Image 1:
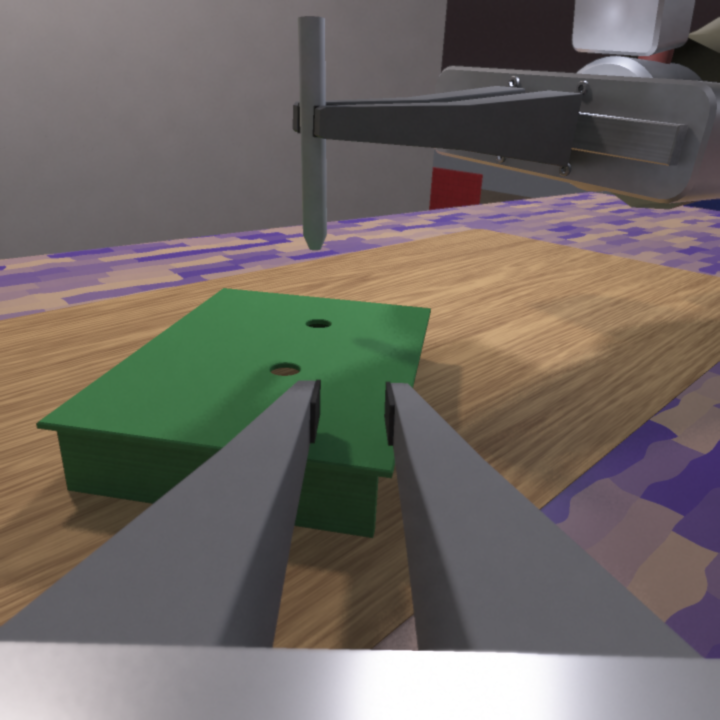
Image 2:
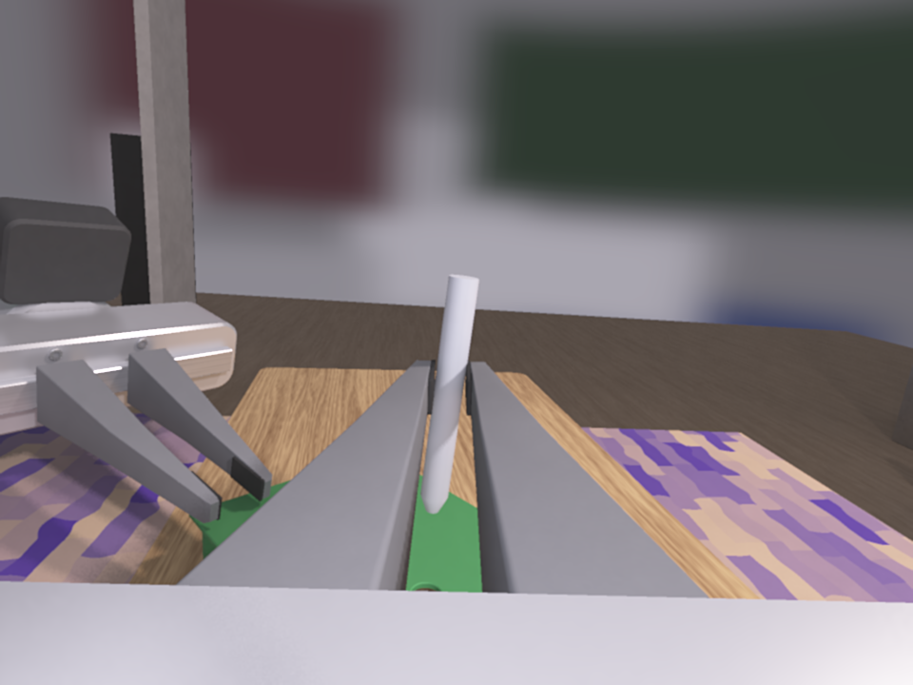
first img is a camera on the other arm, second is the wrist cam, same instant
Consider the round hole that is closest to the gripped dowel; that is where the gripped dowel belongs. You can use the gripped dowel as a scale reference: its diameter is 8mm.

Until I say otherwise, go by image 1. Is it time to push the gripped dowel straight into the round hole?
No. Swing the gripped dowel's tail end 3° toward the camera, pivoting on its tip. Shift the gripped dowel 1.5 mm right and 0.9 mm away from the camera. Then guide it straight in.
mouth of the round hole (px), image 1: (318, 323)
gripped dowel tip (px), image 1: (315, 249)
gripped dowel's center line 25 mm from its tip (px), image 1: (313, 170)
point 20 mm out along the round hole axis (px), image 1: (319, 267)
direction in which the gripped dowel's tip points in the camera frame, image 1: [-0.01, 0.93, 0.36]
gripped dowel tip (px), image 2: (432, 509)
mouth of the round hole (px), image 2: (426, 593)
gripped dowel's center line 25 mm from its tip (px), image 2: (443, 429)
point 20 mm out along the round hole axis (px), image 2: (430, 533)
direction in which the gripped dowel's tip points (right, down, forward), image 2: [-0.13, 0.97, 0.22]
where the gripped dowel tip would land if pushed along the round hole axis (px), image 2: (426, 589)
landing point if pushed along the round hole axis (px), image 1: (314, 324)

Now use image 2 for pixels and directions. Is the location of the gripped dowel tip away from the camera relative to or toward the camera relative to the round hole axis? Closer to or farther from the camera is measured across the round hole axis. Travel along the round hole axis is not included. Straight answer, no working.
away

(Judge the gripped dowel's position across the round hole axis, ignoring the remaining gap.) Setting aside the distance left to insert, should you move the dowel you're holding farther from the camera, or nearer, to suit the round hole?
Nearer
